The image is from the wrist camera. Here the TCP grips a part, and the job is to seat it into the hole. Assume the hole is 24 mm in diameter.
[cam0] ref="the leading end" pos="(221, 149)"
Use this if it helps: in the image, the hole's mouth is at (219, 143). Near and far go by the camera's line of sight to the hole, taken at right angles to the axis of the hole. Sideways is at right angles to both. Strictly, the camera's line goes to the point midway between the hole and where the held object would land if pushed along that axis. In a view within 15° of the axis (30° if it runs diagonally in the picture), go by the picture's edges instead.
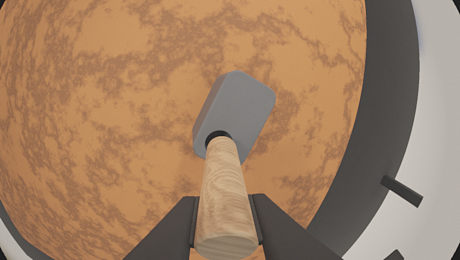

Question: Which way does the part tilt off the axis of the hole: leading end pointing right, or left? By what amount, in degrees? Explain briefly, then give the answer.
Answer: Leading end at (221, 149)
50 mm back along its center line: (223, 195)
If it were straight, that would be at (242, 190)
The difference has a component of 19.0 px left
At about 2.19 px/mm, that's 19.0 / 2.19 = 8.7 mm
Its back end leans asin(8.7 / 50) = 10° that way, so its leading end points right
Final answer: 10° right
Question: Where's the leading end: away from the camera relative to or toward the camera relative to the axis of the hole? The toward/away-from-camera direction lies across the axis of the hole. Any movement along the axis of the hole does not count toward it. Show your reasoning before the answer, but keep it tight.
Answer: Leading end at (221, 149), hole at (219, 143)
Gap along the axis ≈ 17.3 mm
Pushed straight in, it lands at (217, 141)
Its miss has a component of 2.7 px toward the camera
Scale that way ≈ 1.11 px/mm
Offset = 2.7 / 1.11 = 2.4 mm
Final answer: Toward
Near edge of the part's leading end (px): (216, 138)
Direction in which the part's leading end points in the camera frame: [-0.06, -0.31, 0.95]
